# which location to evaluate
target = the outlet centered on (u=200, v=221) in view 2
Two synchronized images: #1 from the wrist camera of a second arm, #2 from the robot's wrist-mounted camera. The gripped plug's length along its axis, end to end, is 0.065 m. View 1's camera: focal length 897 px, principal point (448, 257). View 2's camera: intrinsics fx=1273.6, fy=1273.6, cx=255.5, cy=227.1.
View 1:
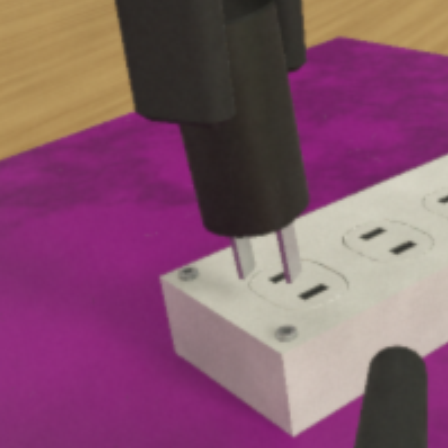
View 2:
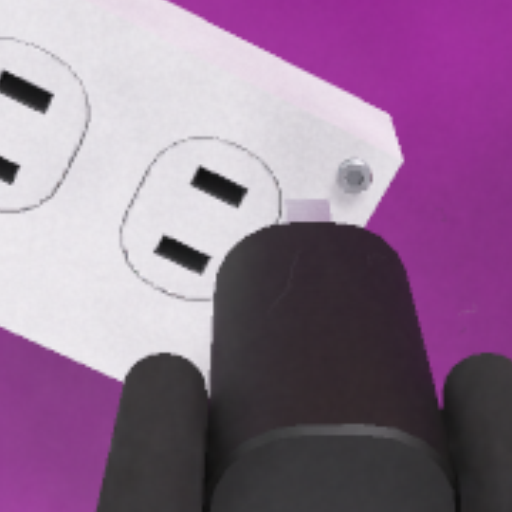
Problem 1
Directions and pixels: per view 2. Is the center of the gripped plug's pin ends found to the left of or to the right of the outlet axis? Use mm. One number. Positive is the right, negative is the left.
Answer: 15.9
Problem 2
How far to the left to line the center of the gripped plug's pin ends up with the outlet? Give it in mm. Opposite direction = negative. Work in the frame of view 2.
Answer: 15.9
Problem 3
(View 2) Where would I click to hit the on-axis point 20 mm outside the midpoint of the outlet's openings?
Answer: (192, 272)
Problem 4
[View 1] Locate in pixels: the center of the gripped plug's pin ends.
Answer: (271, 276)
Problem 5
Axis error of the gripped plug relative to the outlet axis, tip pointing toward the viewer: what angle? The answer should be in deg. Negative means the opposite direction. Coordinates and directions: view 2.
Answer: 3.6
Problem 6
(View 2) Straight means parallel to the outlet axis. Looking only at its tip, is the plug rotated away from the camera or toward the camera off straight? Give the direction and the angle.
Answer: Toward the camera, 3.6°
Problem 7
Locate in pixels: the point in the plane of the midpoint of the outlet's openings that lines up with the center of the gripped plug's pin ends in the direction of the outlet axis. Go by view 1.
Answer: (276, 315)
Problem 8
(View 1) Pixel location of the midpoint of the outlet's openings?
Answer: (298, 283)
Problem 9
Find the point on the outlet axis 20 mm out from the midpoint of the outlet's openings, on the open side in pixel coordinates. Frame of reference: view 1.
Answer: (290, 216)
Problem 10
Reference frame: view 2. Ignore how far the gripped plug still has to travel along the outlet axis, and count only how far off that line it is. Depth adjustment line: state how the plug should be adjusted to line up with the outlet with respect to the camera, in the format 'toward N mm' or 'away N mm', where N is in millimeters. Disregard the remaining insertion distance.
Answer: away 2.0 mm
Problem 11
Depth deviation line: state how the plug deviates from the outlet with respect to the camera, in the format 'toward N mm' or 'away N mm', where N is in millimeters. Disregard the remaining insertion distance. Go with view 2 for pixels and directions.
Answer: toward 2.0 mm
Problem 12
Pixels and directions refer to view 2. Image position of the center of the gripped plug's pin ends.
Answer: (305, 242)
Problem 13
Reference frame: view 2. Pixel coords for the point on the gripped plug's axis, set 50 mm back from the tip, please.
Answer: (324, 438)
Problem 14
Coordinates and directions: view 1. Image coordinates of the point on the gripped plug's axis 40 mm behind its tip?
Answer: (238, 122)
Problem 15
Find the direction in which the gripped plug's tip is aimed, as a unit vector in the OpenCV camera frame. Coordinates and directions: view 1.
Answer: [0.08, 0.87, 0.48]
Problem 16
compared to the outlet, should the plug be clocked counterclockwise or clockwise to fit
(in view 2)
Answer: clockwise
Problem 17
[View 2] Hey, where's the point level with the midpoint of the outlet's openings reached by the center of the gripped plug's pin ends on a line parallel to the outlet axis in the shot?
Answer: (304, 214)
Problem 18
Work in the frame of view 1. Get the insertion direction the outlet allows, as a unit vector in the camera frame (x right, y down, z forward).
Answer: [0.02, 0.87, 0.49]
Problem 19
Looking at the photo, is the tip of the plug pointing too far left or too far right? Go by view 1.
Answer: It's pointing too far right.
